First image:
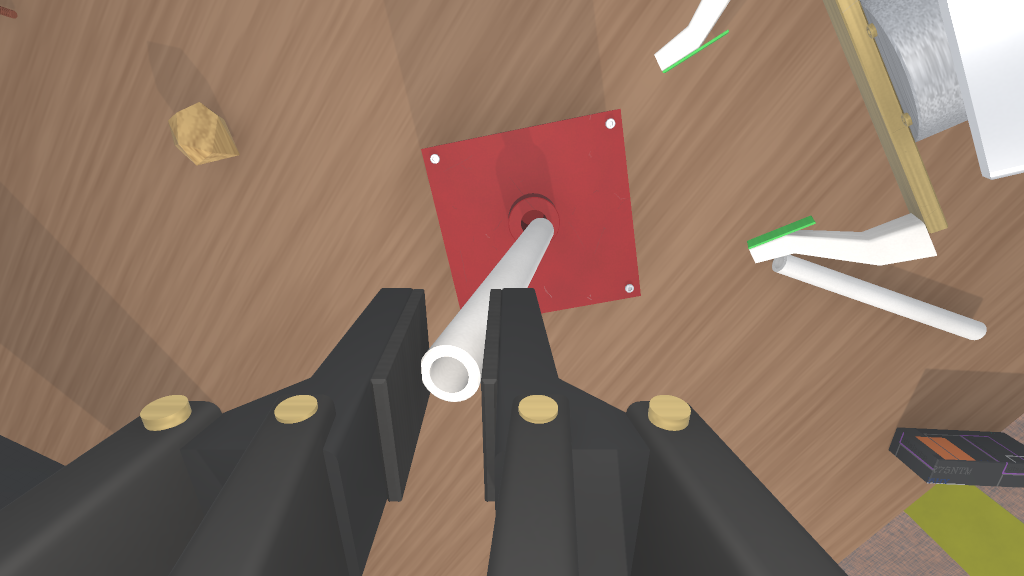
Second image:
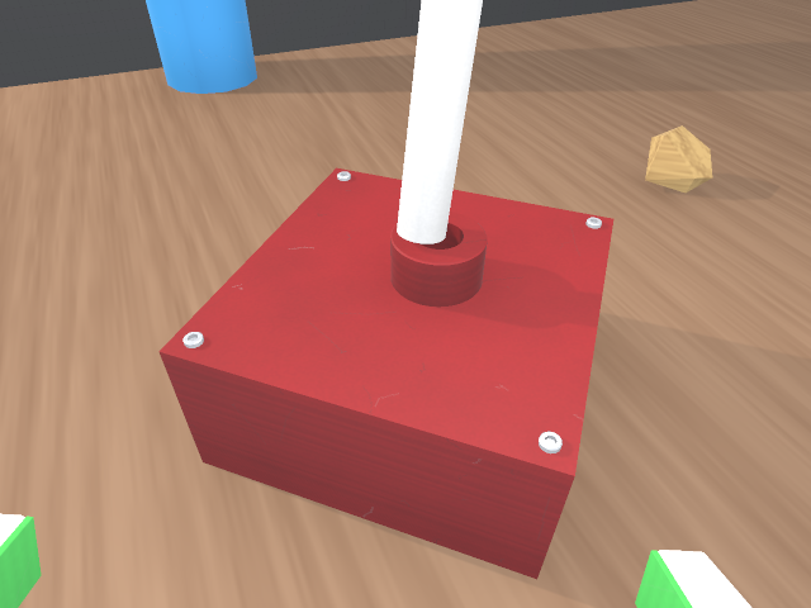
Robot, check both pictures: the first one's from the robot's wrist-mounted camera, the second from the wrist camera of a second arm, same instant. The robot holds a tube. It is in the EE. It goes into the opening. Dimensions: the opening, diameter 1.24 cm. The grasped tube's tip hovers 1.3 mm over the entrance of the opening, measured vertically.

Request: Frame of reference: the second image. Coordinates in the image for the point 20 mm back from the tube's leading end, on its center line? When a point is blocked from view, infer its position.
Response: [431, 152]

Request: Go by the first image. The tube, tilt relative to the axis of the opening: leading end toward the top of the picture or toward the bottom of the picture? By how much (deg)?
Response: 0.3 degrees down

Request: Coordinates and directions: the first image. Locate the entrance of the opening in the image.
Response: [534, 223]

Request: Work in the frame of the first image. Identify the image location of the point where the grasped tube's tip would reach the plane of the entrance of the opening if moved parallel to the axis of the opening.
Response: [540, 230]

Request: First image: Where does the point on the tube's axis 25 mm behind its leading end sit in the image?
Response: [533, 242]

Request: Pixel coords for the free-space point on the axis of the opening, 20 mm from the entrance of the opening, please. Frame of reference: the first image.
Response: [536, 232]

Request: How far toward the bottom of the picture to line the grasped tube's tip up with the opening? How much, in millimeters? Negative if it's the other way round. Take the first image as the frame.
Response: -3

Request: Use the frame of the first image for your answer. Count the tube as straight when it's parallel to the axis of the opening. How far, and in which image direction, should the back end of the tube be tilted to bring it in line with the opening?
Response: 10.5° to the right

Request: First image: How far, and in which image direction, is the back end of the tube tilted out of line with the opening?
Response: 10.5° to the left

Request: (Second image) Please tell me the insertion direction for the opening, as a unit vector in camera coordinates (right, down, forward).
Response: [-0.01, 0.76, 0.65]

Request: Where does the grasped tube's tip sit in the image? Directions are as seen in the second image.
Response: [421, 232]

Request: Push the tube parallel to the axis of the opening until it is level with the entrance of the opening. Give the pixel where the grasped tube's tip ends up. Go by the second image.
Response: [421, 237]

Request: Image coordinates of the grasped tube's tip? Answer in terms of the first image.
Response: [540, 230]

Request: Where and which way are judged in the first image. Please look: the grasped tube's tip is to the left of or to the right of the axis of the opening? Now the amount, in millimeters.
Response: 3 mm right

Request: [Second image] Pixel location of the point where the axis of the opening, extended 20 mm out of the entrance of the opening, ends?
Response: [442, 160]

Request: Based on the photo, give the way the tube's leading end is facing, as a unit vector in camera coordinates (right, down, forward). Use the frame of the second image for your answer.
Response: [-0.11, 0.84, 0.53]

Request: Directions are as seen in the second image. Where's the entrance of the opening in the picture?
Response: [438, 235]

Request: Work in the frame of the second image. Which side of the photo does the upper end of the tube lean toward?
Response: The right.

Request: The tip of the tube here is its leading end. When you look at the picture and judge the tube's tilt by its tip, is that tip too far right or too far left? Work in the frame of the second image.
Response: The tip is too far left.
